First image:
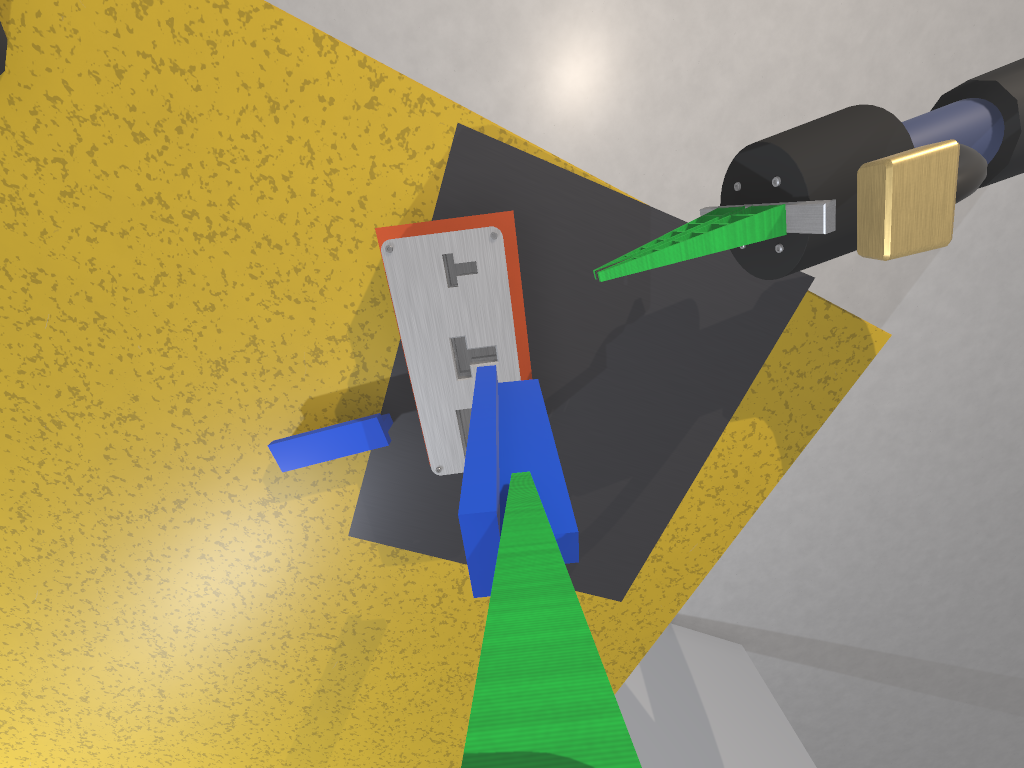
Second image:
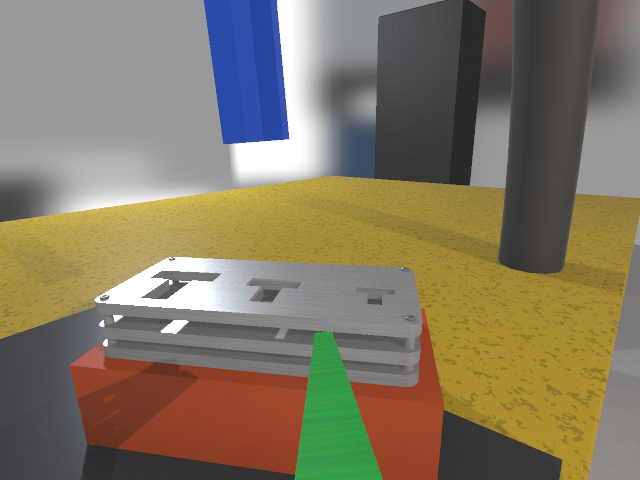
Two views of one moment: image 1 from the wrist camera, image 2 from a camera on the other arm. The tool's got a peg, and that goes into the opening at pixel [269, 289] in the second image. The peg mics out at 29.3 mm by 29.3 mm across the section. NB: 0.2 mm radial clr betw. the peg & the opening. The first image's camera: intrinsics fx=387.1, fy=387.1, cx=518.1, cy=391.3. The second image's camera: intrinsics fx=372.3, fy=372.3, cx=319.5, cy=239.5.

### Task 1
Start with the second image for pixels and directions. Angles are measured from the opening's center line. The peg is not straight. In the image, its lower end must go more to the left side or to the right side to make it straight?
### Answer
left

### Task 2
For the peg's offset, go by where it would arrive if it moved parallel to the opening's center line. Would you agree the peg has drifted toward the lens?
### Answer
Yes

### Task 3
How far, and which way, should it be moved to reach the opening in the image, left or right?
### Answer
5.9 mm right

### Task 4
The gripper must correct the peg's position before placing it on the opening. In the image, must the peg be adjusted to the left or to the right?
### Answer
To the right
